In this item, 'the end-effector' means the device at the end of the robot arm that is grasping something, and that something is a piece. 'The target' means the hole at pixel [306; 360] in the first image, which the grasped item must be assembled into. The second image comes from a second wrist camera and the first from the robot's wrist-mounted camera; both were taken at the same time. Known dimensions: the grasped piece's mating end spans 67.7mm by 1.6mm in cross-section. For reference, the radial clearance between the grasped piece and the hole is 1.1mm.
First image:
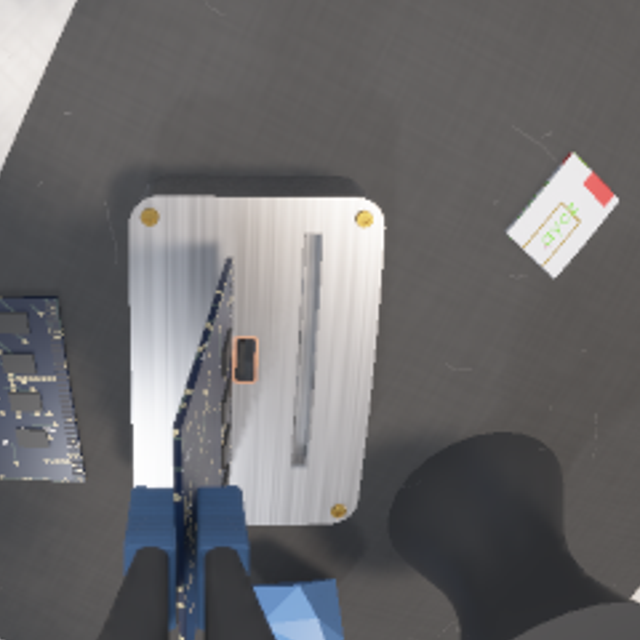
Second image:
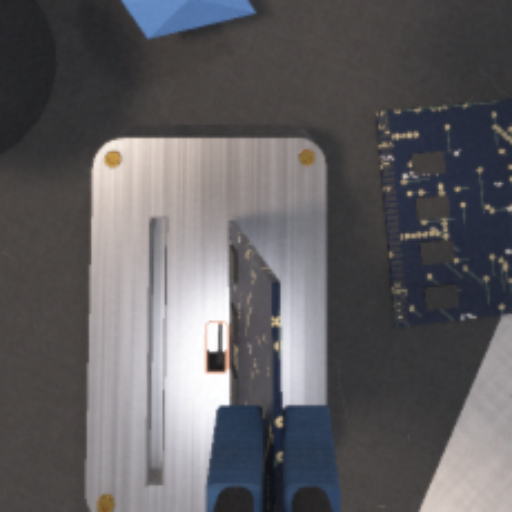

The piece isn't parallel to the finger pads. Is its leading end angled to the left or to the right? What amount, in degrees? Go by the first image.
Right, 10 degrees
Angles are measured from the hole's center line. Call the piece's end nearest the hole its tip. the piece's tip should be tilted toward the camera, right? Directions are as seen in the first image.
no
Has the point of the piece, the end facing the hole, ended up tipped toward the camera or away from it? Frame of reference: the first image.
Toward the camera
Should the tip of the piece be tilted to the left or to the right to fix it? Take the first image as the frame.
The tip should be tilted to the left.
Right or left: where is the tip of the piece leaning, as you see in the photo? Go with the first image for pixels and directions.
right
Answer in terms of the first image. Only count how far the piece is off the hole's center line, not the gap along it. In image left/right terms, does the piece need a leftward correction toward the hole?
No
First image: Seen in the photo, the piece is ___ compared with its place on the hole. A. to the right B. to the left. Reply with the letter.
B
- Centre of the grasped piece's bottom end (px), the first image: (229, 374)
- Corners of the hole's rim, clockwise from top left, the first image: (306, 235), (320, 235), (305, 466), (292, 466)
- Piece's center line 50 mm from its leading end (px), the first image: (197, 504)
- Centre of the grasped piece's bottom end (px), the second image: (231, 352)
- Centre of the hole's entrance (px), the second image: (156, 349)
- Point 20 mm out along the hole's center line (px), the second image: (147, 388)
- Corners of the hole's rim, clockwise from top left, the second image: (151, 219), (165, 218), (161, 482), (147, 483)
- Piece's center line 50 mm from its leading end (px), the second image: (262, 445)
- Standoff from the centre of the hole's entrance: 5.9 mm
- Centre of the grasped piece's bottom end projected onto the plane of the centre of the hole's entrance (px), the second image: (231, 342)
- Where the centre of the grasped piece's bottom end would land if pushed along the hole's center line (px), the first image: (229, 364)
